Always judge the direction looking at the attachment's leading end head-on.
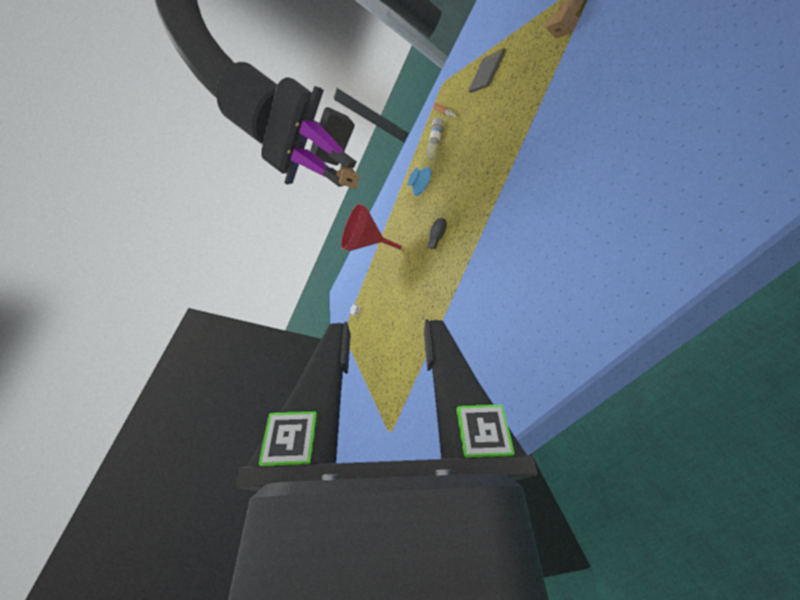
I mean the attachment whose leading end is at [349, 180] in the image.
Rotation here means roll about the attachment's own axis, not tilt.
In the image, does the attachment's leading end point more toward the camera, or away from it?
toward
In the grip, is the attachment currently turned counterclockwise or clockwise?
counterclockwise
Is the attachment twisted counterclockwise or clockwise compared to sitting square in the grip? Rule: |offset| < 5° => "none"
counterclockwise
